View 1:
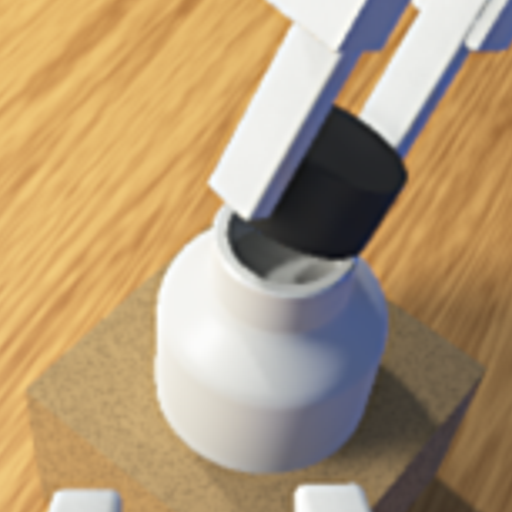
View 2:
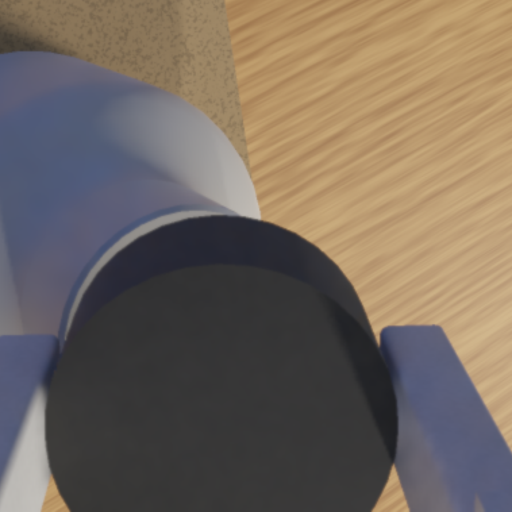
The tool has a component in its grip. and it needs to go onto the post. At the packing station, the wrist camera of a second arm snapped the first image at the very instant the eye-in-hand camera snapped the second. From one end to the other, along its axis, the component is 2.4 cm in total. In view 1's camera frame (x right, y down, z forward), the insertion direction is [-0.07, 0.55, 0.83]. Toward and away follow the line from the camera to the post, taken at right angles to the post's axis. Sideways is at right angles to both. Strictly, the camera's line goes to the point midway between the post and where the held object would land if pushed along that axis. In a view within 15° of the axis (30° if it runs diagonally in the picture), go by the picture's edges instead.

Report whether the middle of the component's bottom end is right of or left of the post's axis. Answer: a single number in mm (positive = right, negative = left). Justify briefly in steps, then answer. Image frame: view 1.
Leading end at (292, 205), post at (287, 235)
Gap along the axis ≈ 13.2 mm
Pushed straight on, it lands at (287, 235)
Its miss has a component of 0.1 px right
Scale that way ≈ 3.5 px/mm
Offset = 0.1 / 3.5 = 0.0 mm
Answer: 0.0
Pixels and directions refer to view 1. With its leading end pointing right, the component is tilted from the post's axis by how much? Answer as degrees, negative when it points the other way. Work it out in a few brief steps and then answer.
Leading end at (292, 205)
20 mm back along its center line: (325, 148)
If it were straight, that would be at (300, 157)
The difference has a component of 23.5 px right
At about 3.76 px/mm, that's 23.5 / 3.76 = 6.2 mm
Its back end leans asin(6.2 / 20) = 18° that way, so its leading end points left
Answer: -18
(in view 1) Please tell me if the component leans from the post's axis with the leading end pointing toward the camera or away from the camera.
toward
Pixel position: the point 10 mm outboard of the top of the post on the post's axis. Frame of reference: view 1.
(291, 213)
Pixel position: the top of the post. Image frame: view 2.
(183, 331)
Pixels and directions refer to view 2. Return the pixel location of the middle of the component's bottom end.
(220, 361)
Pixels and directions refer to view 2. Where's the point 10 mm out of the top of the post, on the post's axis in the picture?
(211, 353)
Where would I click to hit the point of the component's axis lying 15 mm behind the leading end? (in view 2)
(221, 404)
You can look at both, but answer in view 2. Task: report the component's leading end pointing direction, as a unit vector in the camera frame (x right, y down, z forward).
[-0.02, -0.25, 0.97]
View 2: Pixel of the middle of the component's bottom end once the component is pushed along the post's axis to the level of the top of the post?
(182, 331)
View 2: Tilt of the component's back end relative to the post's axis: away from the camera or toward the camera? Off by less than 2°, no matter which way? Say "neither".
toward
